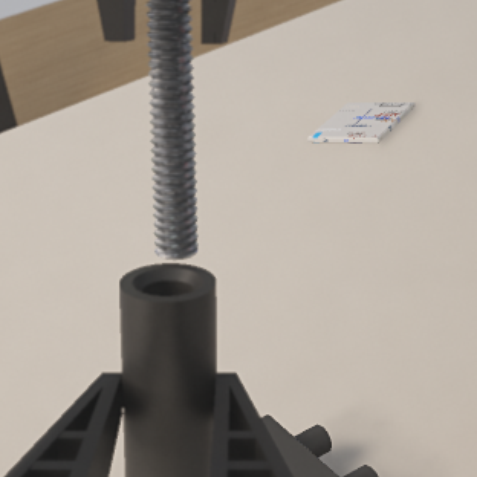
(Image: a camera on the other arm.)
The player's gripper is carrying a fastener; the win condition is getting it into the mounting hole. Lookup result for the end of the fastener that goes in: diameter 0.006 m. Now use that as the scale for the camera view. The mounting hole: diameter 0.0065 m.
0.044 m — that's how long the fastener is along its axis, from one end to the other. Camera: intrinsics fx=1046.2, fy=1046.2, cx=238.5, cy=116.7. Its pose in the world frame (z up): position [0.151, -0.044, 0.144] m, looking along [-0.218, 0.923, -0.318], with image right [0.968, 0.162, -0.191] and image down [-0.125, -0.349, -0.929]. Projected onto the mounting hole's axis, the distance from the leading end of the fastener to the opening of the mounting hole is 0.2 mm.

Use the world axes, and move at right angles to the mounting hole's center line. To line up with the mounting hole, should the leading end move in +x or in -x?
+x
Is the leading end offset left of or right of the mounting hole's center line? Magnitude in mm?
right, 1.2 mm
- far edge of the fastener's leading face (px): [176, 245]
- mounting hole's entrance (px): [167, 281]
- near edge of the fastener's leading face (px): [176, 260]
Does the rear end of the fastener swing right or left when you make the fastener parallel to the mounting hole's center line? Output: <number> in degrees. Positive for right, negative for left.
+0.8
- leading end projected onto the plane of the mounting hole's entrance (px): [176, 254]
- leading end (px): [176, 253]
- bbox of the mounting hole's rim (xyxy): [141, 271, 193, 292]
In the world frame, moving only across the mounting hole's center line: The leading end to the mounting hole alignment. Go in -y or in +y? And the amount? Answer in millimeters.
-y, 9.0 mm
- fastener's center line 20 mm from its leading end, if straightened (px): [174, 107]
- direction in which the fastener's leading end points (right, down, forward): [0.02, 0.97, 0.23]
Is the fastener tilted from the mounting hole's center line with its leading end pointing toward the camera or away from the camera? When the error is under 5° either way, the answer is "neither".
neither
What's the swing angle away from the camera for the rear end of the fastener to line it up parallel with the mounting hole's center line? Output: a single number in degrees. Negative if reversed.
-1.1
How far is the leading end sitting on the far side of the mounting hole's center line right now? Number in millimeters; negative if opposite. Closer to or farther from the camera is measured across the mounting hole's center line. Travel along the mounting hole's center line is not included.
+9.0
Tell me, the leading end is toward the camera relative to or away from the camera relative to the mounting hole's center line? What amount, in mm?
away, 9.0 mm
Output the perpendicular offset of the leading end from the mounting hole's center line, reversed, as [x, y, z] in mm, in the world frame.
[1.1, -9.0, 0.8]
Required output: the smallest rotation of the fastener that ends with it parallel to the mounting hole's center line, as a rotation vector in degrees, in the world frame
[1, 1, 0]
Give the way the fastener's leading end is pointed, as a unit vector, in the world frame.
[-0.16, -0.12, -0.98]
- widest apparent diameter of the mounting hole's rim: 52 px
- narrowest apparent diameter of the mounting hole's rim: 21 px
